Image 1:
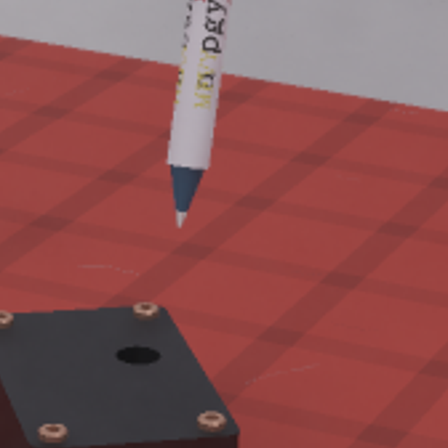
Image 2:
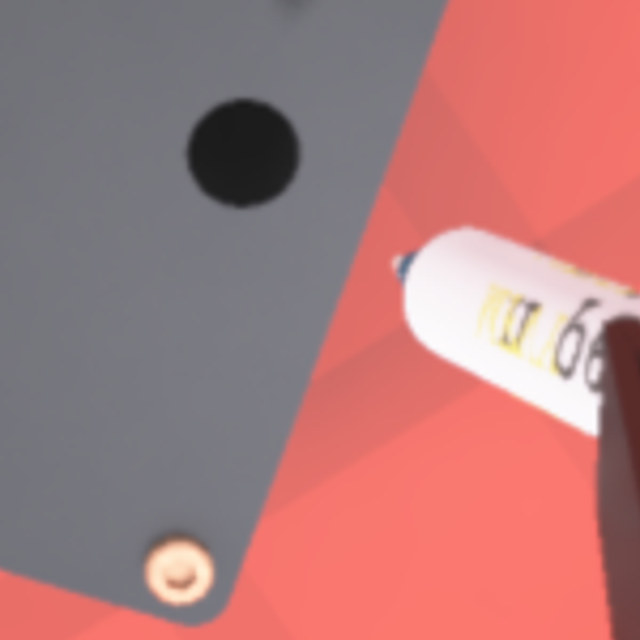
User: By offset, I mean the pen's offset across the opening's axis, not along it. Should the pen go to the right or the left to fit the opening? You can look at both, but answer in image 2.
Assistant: It should go to the left.
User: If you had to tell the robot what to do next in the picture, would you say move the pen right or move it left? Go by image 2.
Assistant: I'd say move it left.
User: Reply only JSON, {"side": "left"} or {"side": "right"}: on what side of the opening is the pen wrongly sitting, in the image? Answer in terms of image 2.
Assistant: {"side": "right"}
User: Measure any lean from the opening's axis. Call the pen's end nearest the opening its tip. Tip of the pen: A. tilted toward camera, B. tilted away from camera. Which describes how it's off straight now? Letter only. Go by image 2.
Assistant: B
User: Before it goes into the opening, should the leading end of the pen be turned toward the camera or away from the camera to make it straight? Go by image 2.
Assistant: toward
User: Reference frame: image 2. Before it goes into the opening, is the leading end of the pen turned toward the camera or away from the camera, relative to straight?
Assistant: away
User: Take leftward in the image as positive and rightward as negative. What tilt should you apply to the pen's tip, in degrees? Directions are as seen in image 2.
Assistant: -16°
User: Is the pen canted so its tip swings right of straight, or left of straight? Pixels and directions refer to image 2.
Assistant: Left
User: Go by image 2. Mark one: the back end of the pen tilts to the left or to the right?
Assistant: right
